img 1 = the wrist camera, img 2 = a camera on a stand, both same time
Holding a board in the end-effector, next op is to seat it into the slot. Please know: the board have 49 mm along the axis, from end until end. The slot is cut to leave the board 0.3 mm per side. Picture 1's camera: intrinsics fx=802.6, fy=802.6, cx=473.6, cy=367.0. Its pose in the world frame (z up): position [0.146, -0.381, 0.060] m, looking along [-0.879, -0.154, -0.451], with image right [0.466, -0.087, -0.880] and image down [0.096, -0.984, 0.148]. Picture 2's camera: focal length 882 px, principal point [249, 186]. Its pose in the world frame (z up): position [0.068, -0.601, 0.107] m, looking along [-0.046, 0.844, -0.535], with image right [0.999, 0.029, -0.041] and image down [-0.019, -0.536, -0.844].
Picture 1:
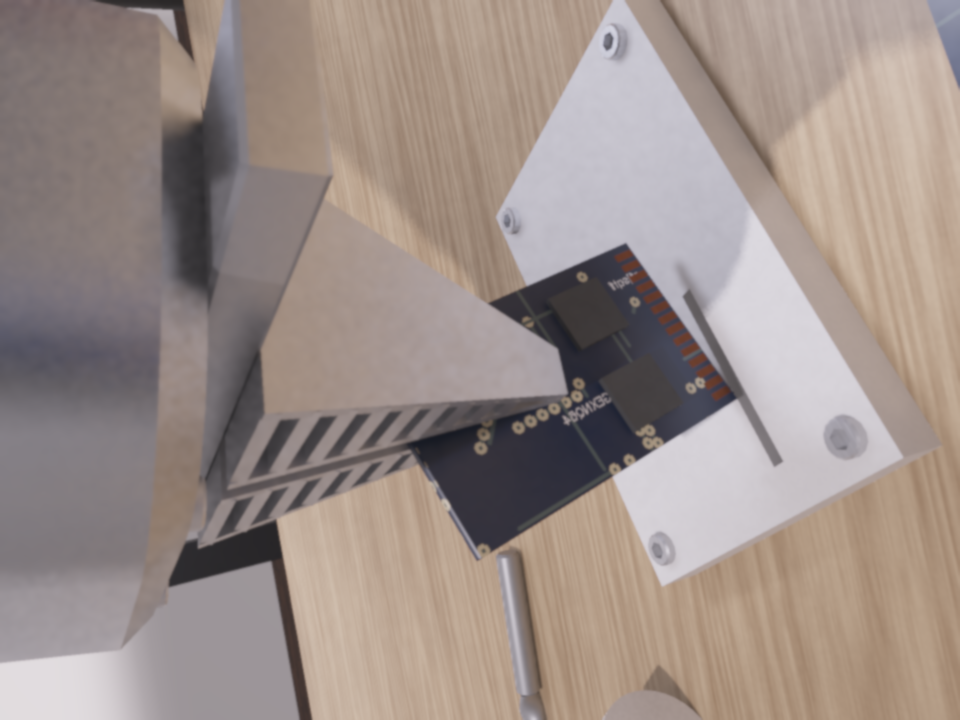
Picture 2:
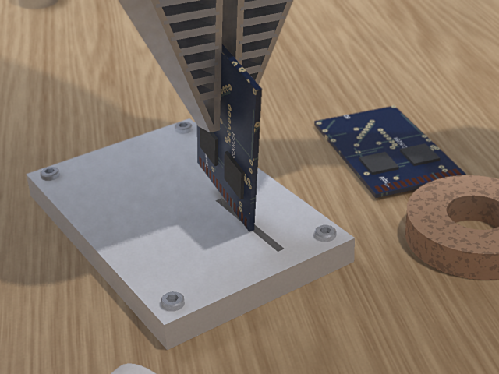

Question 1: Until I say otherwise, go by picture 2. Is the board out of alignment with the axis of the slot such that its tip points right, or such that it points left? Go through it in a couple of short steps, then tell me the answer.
Tip at [224, 195]
30 mm back along its center line: [226, 114]
If it were straight, that would be at [218, 98]
The difference has a component of 7.2 px right
At about 3.9 px/mm, that's 7.2 / 3.9 = 1.8 mm
Its back end leans asin(1.8 / 30) = 3° that way, so its tip points left
Answer: left

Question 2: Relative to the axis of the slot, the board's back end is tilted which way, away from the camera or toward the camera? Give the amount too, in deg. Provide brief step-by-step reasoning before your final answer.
If it were straight, the board would be seen about 57° from end-on
It's seen about 43° from end-on
Its back end leans 57 - 43 = 14° toward the camera, so its tip points away from the camera
Answer: toward, 14°

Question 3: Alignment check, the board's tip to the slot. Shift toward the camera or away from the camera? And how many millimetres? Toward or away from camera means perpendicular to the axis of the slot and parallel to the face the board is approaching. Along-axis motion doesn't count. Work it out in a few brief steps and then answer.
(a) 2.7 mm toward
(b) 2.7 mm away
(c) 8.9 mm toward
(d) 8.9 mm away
Picture 2: tip at [224, 195], slot at [248, 223]
Picture 1: tip at [678, 320], slot at [730, 374]
Let g be the gap along the axis, d the offset away from picture 2's camera, and s the offset to the right in picture 2
s ≈ -6.0 mm
In picture 2 it looks 8.1 mm out along the axis: 0.82 g + 0.57 d + 0.01 s = 8.1
In picture 1 it looks -9.8 mm across the axis (down is positive): -0.98 d + 0.18 s = -9.8
Solving: g = 3.8 mm, d = 8.9 mm
Answer: c

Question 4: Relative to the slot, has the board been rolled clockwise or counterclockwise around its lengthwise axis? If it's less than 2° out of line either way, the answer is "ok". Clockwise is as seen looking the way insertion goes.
clockwise
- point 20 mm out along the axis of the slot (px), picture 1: [625, 395]
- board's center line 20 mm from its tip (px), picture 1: [585, 369]
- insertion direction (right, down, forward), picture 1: [0.88, -0.15, 0.45]
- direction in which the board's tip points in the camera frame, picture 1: [0.80, -0.38, 0.47]
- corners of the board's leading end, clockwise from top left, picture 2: [197, 163], [202, 161], [254, 230], [249, 232]
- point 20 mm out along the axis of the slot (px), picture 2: [245, 160]
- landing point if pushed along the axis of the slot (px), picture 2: [225, 206]
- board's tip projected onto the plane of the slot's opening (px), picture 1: [696, 317]
